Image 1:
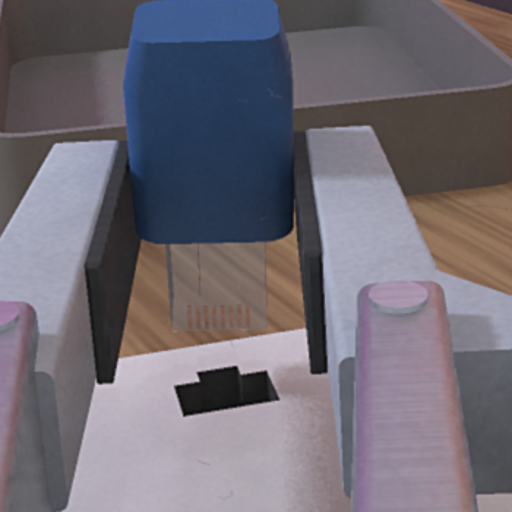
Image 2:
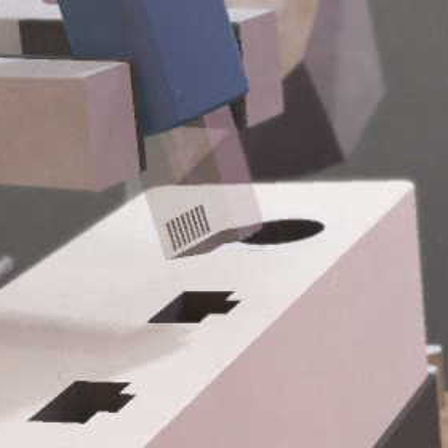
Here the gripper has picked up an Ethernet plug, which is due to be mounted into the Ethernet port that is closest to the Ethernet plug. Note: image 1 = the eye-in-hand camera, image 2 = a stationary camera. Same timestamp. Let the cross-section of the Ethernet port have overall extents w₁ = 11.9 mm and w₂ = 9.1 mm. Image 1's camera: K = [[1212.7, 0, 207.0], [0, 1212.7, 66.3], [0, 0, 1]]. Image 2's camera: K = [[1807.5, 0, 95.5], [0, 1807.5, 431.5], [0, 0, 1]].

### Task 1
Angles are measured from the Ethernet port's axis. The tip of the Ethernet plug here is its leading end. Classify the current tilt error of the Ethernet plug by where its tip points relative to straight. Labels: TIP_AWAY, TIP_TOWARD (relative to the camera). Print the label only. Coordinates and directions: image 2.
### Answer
TIP_TOWARD

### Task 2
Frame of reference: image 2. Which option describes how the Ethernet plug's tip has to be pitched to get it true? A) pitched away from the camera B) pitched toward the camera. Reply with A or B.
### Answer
A

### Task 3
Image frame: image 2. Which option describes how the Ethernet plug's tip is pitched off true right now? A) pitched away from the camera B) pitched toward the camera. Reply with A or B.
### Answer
B

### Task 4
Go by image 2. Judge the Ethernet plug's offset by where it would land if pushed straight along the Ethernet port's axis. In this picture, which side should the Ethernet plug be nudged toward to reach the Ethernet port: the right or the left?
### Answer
It should be nudged toward the left.

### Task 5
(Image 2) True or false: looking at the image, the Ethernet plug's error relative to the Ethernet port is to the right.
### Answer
True

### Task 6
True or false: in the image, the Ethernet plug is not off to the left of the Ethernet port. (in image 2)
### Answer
True

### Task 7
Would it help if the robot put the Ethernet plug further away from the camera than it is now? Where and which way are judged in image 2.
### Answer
Yes

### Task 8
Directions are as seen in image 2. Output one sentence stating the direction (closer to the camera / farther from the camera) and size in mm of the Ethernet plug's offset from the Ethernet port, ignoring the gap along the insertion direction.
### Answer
The Ethernet plug is 2.4 mm closer to the camera.

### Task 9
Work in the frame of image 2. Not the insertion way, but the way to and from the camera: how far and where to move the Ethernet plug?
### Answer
2.4 mm farther from the camera

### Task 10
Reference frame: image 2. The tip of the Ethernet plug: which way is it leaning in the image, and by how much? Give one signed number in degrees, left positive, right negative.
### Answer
-10°
